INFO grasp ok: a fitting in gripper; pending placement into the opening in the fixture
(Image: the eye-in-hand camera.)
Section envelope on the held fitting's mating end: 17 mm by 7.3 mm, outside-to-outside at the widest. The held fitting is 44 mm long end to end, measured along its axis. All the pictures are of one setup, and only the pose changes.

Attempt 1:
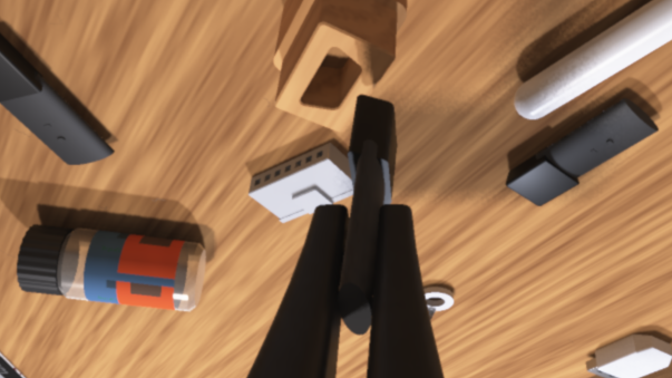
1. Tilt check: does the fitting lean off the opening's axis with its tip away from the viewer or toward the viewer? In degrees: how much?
away, 2°
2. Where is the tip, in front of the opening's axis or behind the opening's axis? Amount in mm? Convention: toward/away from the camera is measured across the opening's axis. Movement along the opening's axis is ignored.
behind, 1.6 mm
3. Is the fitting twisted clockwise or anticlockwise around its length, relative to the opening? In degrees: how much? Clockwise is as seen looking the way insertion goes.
anticlockwise, 31°
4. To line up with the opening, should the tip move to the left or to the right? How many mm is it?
left, 10.2 mm
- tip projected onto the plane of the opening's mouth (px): (380, 94)

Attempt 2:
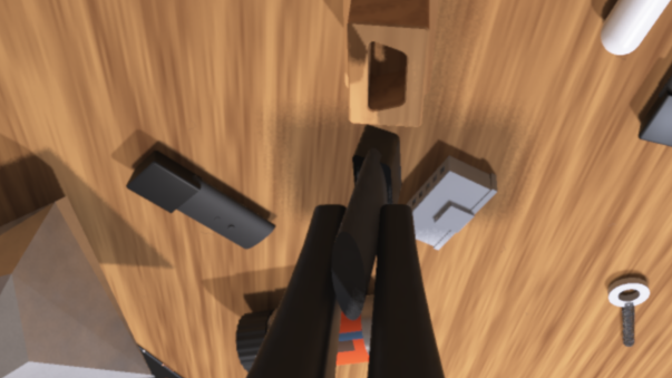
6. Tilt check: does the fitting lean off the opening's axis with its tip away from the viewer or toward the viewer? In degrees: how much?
away, 18°
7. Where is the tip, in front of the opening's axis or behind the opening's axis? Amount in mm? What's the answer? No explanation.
behind, 11.2 mm
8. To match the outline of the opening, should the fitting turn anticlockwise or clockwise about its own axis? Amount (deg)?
clockwise, 6°
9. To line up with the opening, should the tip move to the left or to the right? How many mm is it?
left, 0.7 mm
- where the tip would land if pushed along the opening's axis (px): (387, 119)

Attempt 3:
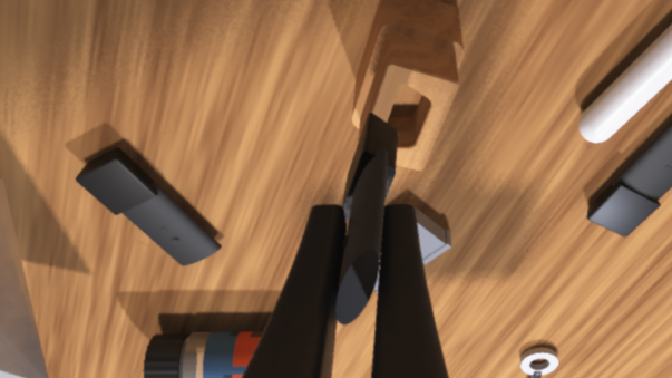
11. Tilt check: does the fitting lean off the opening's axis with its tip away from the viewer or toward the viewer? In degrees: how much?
away, 6°
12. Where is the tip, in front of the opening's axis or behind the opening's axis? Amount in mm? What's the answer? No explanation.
in front, 1.7 mm
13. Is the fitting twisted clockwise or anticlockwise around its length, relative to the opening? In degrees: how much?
clockwise, 1°
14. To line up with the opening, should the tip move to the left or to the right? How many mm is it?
right, 7.0 mm
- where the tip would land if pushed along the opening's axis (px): (375, 113)

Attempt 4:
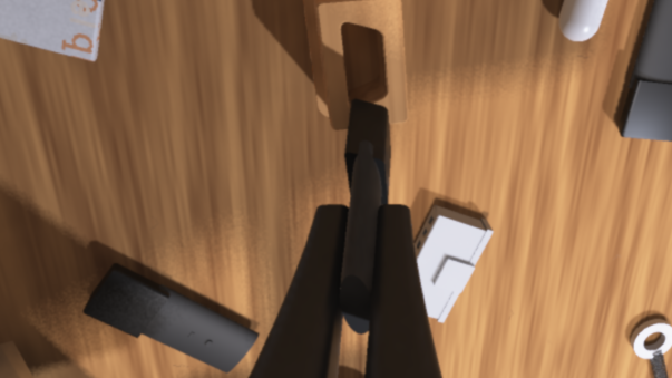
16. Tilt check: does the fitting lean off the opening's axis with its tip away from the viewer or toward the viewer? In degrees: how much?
toward, 16°
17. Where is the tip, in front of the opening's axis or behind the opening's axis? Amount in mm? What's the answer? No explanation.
behind, 11.9 mm
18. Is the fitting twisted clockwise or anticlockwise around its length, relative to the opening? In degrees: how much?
0°
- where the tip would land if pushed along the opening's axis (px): (370, 123)

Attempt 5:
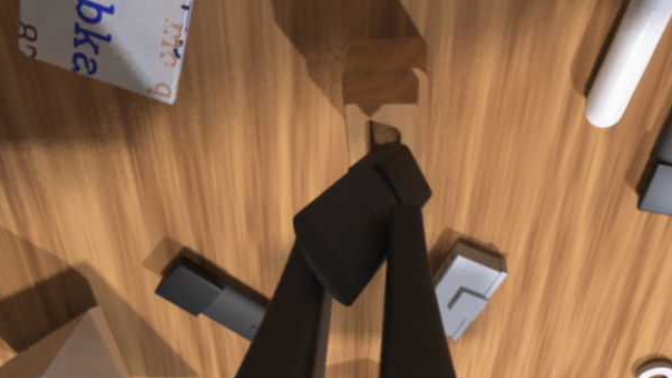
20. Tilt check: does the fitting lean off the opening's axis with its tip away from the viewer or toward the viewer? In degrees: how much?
away, 11°
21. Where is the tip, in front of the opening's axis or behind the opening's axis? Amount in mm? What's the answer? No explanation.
in front, 3.1 mm
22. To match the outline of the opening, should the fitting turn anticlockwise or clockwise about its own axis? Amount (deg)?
clockwise, 30°
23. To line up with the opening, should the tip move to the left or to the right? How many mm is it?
left, 5.6 mm
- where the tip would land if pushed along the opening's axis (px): (408, 145)

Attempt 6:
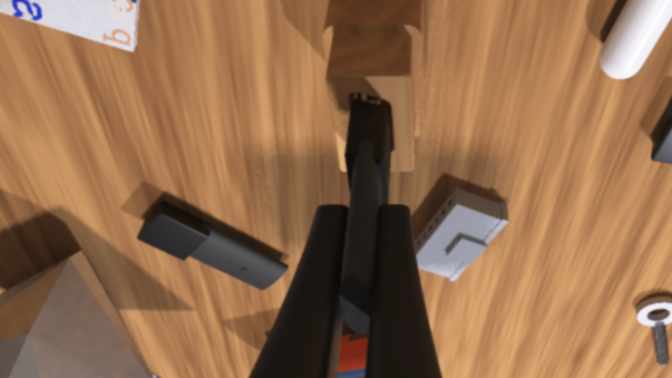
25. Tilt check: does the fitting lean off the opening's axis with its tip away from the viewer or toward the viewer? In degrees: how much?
0°
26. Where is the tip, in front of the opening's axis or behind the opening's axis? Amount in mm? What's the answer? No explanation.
0.0 mm
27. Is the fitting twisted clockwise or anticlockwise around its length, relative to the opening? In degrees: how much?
0°
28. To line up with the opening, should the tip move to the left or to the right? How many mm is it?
0.0 mm
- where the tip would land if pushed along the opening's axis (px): (372, 127)

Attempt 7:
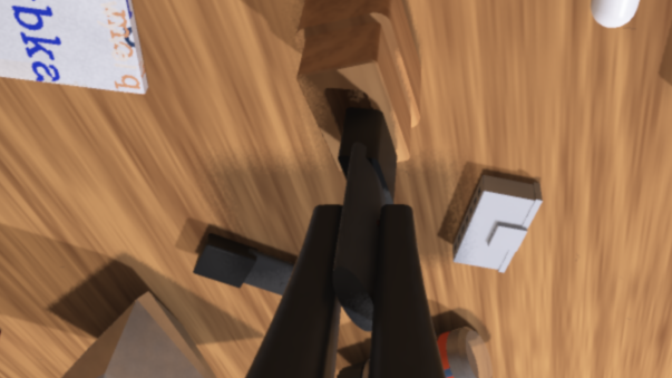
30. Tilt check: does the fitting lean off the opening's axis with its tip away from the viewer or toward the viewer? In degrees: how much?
away, 3°
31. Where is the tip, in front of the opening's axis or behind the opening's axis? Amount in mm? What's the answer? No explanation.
behind, 2.5 mm
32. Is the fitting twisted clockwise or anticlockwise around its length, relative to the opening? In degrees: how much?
clockwise, 1°
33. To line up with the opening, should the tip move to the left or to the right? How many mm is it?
left, 4.0 mm
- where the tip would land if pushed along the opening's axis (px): (374, 132)

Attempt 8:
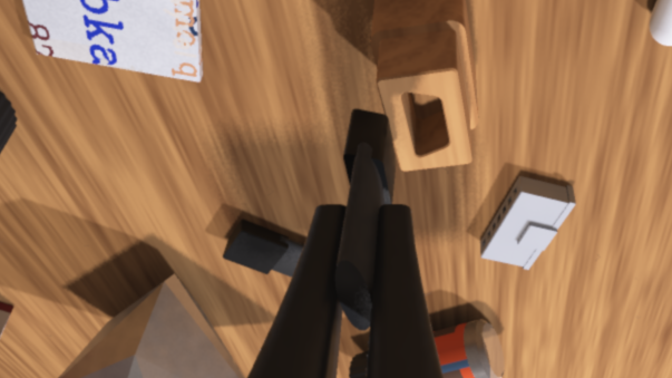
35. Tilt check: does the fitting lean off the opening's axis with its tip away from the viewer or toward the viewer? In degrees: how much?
away, 7°
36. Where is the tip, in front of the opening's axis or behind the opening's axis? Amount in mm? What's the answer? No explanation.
behind, 1.4 mm
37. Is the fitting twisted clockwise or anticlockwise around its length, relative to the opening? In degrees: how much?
clockwise, 3°
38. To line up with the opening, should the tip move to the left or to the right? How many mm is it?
right, 10.7 mm
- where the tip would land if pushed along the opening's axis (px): (376, 126)
